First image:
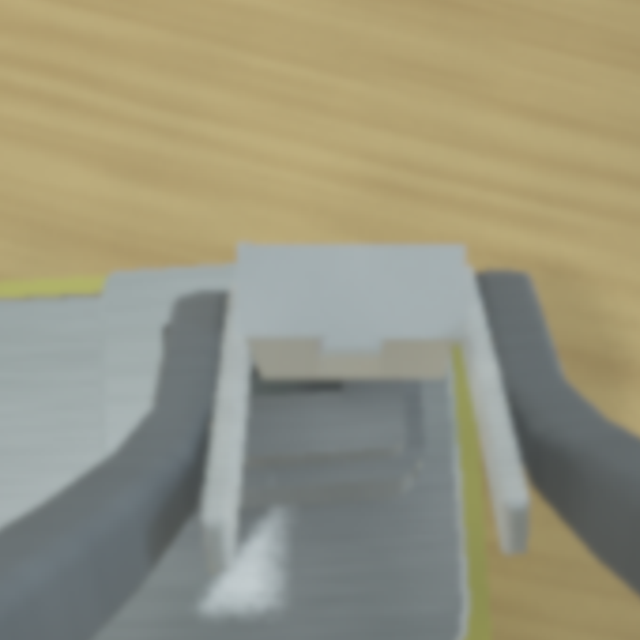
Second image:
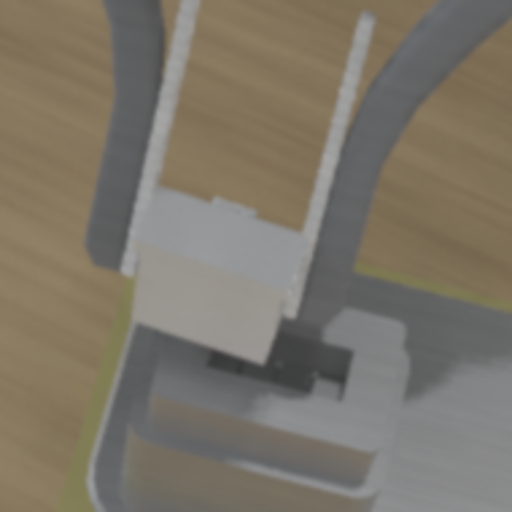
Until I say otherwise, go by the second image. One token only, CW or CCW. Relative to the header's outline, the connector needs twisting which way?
CCW

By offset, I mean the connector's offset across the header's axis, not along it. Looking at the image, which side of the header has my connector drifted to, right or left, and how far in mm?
Left, 9 mm

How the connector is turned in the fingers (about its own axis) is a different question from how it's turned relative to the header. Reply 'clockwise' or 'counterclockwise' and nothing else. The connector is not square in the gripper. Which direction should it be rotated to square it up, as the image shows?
counterclockwise
